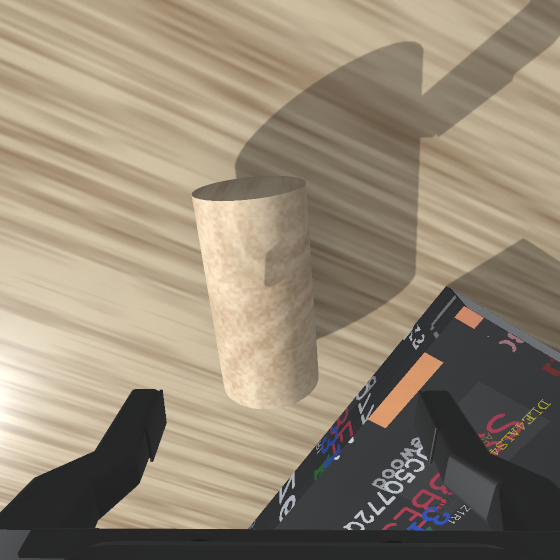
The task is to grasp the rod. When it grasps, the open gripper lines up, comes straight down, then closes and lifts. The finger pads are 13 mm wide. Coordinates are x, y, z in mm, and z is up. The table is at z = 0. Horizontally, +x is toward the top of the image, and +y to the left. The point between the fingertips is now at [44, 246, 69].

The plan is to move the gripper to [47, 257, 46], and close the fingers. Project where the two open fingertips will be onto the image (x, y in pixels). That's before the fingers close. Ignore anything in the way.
[147, 355] and [365, 356]

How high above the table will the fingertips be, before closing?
46 mm

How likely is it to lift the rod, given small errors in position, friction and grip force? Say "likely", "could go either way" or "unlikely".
unlikely
